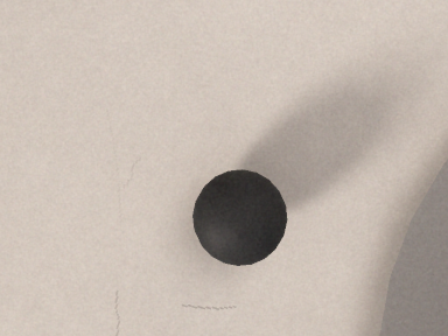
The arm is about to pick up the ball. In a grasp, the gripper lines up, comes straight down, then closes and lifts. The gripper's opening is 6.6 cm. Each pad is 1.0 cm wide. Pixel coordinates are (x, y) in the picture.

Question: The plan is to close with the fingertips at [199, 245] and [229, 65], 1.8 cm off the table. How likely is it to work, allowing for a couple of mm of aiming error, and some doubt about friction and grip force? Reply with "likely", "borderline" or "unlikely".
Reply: unlikely
